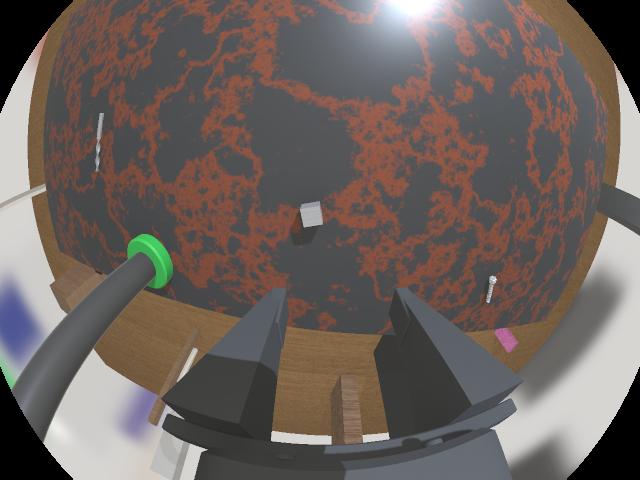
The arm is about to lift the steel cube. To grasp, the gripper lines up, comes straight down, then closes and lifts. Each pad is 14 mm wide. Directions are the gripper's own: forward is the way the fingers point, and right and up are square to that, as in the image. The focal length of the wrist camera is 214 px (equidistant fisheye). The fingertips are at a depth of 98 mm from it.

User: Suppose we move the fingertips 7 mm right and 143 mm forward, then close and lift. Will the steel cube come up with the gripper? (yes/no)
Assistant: no
